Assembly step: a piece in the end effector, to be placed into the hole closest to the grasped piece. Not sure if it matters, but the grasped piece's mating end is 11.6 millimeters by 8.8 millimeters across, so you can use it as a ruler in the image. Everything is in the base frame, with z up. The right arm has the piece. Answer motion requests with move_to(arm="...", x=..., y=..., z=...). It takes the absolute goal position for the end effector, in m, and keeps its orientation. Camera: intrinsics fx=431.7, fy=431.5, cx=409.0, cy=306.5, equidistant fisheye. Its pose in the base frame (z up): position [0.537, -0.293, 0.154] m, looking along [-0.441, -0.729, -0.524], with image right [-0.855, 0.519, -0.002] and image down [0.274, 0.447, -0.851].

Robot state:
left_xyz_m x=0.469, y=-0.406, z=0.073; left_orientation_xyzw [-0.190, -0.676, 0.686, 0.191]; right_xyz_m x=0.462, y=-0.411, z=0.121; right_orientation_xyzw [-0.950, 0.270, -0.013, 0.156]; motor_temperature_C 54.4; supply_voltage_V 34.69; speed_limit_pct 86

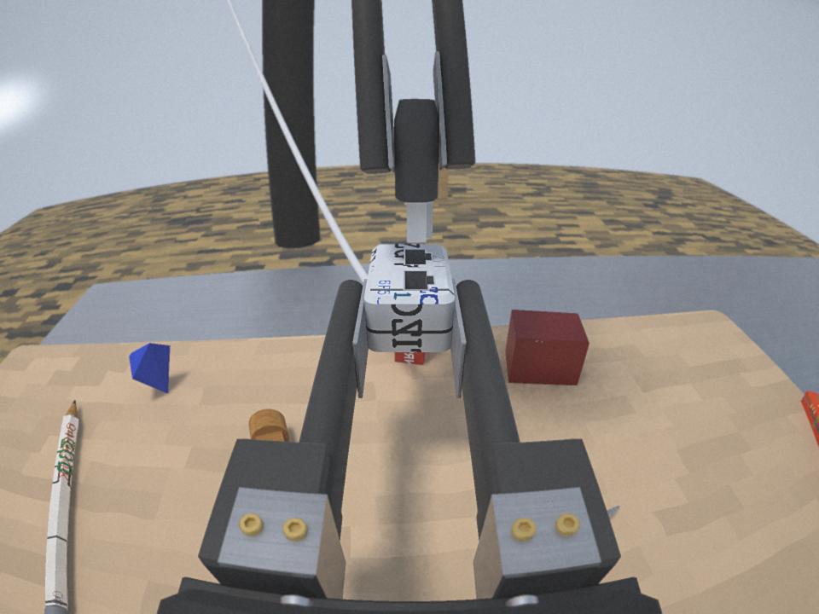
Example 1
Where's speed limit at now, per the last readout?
86%
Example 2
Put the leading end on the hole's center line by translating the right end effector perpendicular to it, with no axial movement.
move_to(arm="right", x=0.462, y=-0.411, z=0.121)
